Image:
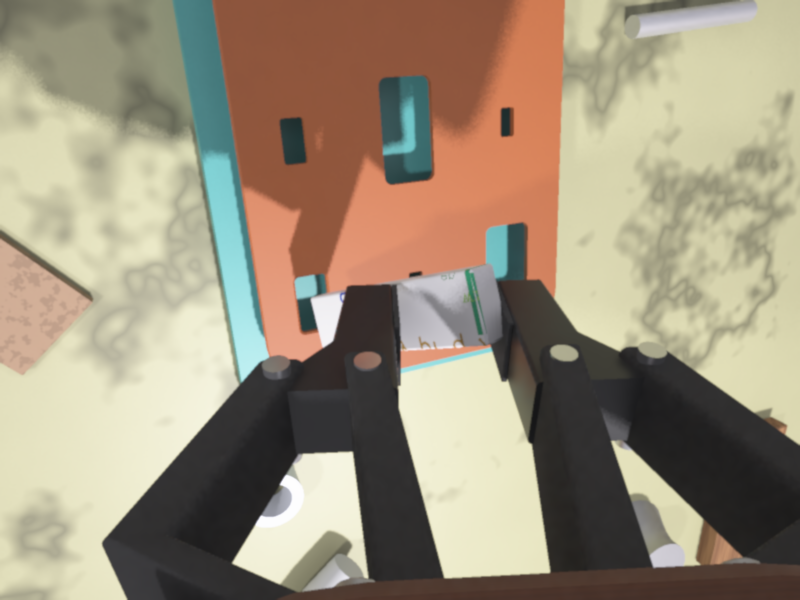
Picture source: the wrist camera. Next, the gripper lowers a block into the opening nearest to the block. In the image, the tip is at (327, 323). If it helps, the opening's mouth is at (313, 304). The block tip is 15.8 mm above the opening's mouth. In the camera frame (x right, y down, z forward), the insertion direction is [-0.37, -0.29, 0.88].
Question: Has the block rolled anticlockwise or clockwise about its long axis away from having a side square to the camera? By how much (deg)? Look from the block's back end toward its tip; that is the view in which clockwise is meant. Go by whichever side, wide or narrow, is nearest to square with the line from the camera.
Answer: Anticlockwise, 9°
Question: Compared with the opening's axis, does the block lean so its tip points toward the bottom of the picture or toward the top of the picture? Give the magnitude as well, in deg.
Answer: Down, 19°
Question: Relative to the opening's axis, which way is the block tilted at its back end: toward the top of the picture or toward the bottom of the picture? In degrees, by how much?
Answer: Up, 19°
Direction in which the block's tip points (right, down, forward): [-0.71, 0.10, 0.70]
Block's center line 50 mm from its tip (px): (481, 304)
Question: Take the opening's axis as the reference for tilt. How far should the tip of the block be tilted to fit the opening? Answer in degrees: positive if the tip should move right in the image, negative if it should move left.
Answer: +25°
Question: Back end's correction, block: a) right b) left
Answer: b
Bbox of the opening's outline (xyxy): [294, 273, 332, 334]
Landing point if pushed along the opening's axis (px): (313, 304)
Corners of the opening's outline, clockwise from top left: (294, 278), (325, 273), (332, 327), (301, 334)
